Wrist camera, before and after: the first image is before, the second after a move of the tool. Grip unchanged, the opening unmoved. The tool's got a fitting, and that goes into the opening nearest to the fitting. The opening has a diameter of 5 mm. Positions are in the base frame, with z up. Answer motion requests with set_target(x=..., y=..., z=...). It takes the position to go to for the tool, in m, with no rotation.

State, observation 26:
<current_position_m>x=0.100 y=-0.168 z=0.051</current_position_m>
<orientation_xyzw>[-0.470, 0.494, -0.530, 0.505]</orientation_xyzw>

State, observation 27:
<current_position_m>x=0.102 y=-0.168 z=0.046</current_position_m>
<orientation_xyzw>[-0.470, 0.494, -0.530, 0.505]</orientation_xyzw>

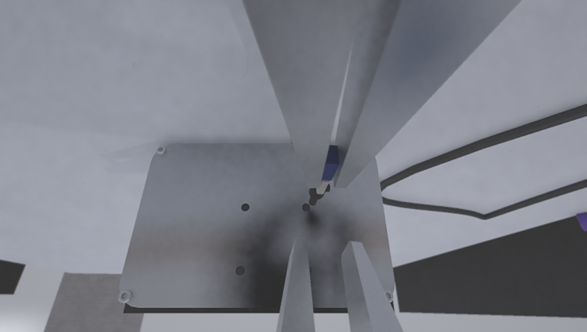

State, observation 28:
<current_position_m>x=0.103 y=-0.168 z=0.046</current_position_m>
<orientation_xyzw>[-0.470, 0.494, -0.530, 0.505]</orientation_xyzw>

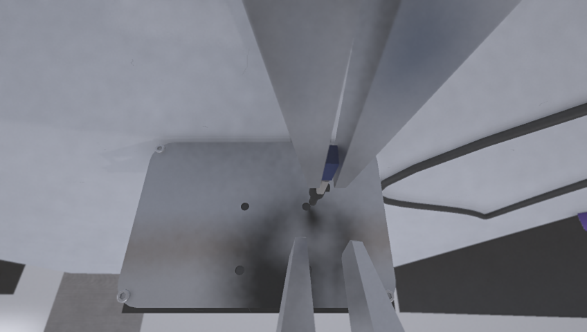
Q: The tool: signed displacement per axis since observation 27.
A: x=0.001 y=0.000 z=0.000
